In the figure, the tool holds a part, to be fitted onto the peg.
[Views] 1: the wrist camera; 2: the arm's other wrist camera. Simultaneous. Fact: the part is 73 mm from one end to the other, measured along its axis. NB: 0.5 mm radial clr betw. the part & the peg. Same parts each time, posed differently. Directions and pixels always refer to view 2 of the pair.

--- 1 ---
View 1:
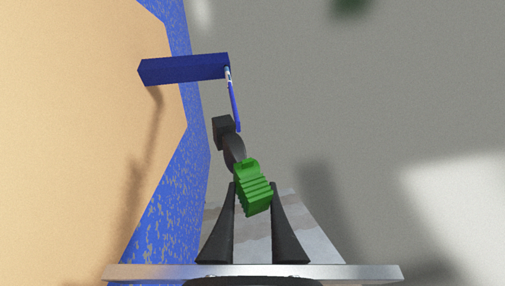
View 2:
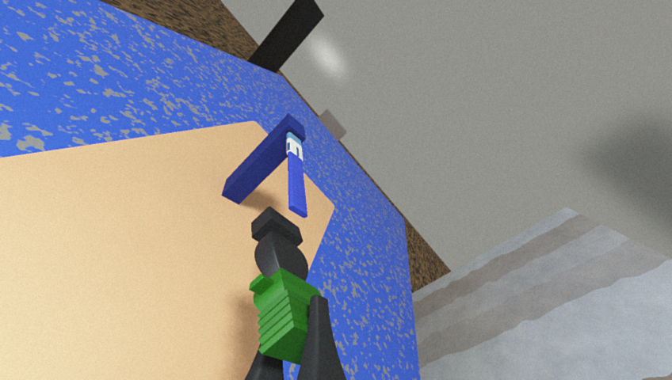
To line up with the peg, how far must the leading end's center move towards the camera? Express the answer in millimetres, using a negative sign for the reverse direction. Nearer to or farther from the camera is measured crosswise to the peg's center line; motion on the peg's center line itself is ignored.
7.4

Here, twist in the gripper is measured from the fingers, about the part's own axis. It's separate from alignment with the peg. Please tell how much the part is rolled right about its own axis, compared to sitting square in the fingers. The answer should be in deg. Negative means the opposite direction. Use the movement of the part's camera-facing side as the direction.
5

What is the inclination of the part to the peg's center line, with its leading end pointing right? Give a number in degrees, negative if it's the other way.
-8

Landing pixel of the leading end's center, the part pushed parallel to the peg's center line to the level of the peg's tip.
(276, 221)

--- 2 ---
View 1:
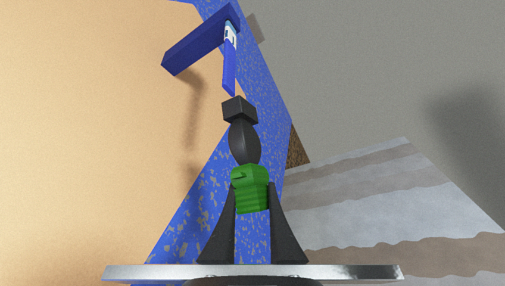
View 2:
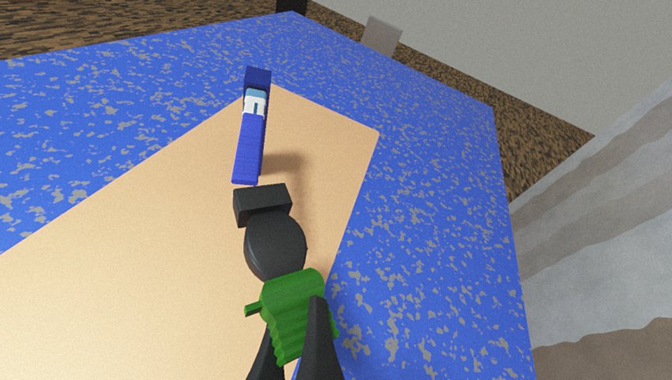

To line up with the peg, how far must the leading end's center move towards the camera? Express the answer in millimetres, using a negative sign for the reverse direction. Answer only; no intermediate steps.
-4.3

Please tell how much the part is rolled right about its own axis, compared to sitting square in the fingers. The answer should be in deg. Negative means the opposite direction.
-28

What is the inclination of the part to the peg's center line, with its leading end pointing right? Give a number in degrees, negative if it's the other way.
-17

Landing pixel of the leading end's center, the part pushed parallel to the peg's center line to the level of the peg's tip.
(260, 178)

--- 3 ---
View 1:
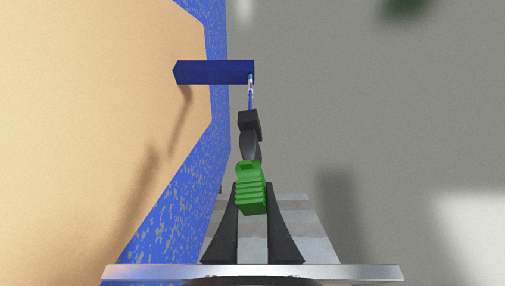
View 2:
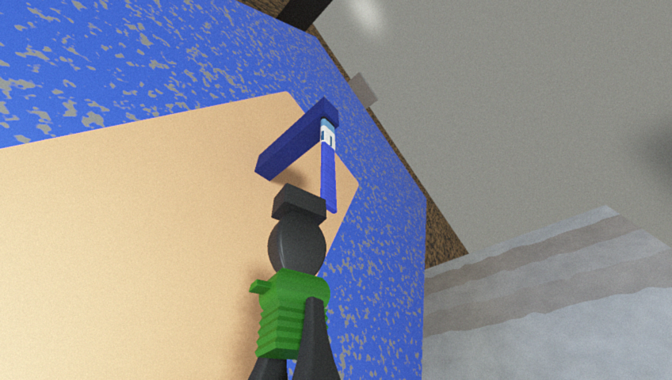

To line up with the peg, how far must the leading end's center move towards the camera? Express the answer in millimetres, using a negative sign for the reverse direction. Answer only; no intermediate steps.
-16.1

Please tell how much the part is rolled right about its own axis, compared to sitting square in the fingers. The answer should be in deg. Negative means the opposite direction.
-12

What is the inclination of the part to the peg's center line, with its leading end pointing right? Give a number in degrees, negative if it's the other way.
-2

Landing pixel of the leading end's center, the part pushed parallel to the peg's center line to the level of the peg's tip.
(301, 189)

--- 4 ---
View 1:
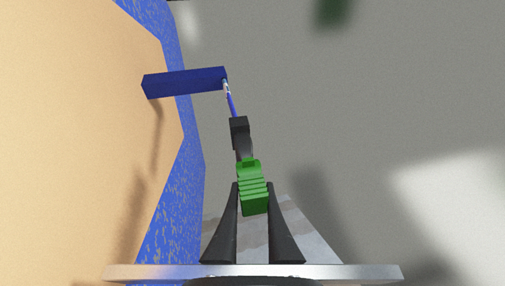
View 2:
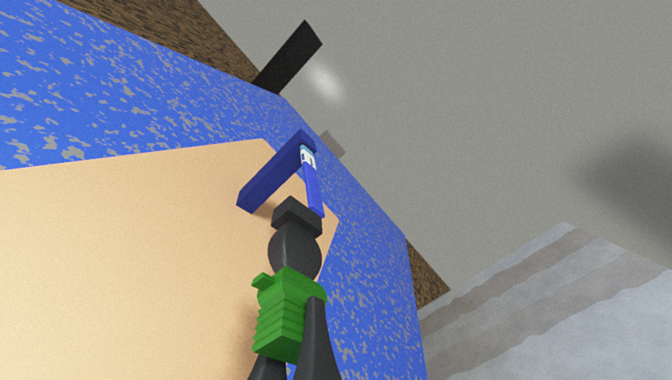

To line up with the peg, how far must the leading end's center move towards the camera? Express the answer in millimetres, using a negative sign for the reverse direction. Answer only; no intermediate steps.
-9.8

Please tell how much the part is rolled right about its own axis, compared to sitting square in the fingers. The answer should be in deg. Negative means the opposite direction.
-1

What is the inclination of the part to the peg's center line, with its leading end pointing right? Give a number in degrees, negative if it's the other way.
5

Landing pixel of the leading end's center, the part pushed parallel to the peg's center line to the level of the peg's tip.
(297, 202)

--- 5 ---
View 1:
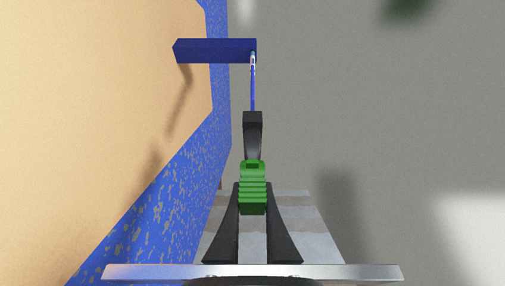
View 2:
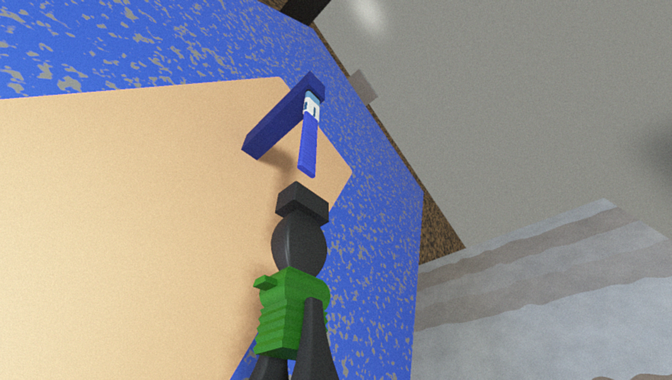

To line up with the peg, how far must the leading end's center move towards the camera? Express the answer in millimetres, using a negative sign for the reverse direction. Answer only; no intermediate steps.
0.0

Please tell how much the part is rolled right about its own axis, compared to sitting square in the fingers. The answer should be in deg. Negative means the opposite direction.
0

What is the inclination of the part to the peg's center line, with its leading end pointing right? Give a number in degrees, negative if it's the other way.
0

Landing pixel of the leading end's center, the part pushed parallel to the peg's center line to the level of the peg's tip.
(306, 171)
